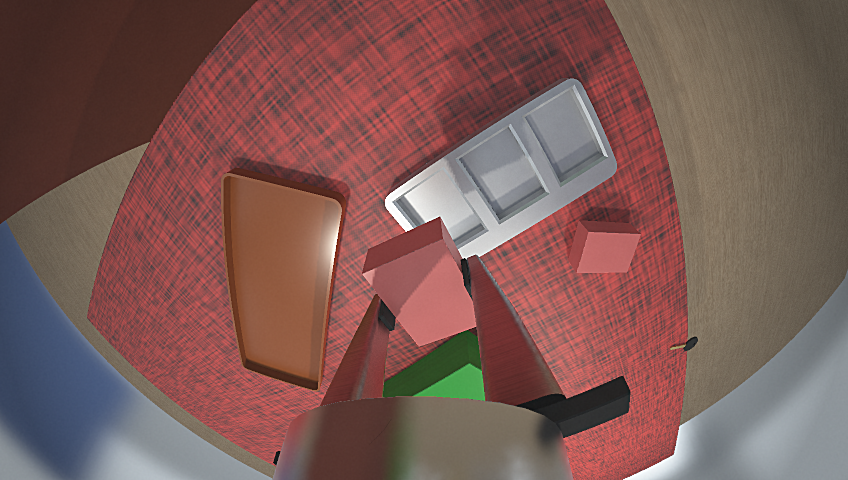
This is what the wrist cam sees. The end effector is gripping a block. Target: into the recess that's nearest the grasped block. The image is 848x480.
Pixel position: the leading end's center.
(428, 274)

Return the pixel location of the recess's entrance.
(441, 216)

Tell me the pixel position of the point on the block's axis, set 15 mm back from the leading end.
(429, 293)

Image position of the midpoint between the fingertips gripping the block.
(427, 282)

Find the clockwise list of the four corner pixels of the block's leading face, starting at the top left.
(368, 248), (440, 216), (482, 295), (419, 319)

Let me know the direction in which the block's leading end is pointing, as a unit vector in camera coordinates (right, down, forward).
[-0.01, -0.51, 0.86]

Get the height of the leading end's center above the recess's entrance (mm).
73.9

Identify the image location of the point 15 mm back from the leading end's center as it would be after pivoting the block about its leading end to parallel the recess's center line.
(428, 292)

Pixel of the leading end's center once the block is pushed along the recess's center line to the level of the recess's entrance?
(429, 213)

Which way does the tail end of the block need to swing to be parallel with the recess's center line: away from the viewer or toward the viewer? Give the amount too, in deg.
1° toward

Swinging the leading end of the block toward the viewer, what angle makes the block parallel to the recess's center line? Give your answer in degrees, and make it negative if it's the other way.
-1

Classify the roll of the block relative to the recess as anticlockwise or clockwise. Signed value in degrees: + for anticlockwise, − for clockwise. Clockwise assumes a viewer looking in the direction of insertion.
-9

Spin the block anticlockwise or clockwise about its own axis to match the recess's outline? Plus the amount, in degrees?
9° anticlockwise

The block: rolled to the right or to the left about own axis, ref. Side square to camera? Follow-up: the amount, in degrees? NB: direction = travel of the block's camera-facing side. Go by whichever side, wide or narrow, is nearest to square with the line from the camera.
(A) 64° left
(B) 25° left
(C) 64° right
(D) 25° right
B

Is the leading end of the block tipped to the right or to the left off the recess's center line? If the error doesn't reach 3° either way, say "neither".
neither
